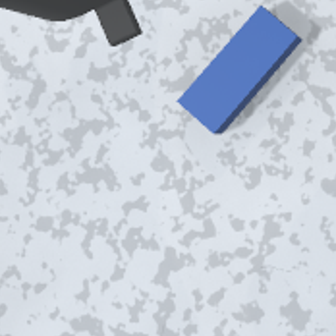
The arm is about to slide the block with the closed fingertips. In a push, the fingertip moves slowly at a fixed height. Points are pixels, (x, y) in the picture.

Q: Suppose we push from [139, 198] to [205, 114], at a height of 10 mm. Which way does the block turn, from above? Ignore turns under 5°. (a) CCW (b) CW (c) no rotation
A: c
